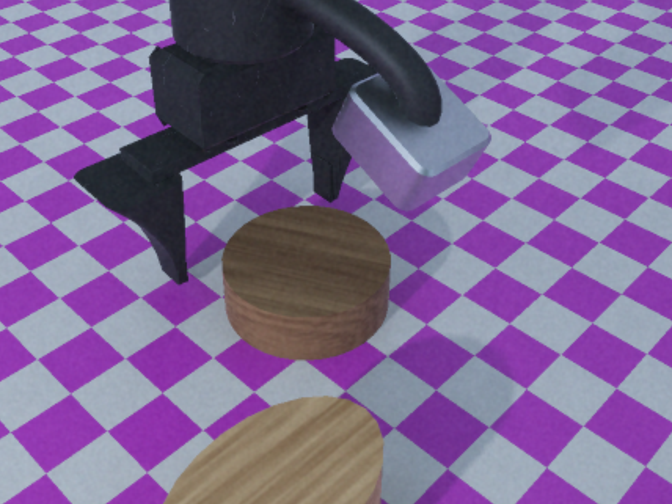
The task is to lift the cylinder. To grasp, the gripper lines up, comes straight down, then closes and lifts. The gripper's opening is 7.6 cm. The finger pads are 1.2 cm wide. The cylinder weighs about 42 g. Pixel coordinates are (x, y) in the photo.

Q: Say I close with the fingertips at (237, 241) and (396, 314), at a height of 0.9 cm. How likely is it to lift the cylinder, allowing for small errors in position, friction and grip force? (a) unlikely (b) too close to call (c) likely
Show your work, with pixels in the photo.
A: Way in: clear.
The fingers overlap it by 1.3 cm from their tips.
Width at the pads: 6.3 cm
Once gripped, the pads press on it head-on.
Weight: about 42 g
Center of mass: (306, 278), 0.4 cm horizontally from the middle of where it's gripped
The pads can hold that.
Answer: c
